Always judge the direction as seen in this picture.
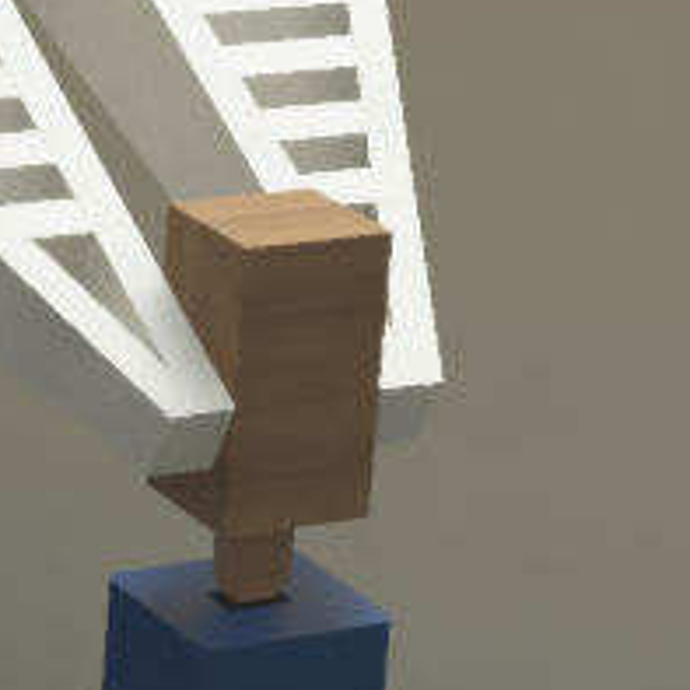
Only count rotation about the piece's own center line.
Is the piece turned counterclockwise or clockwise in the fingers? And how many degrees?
0.0°
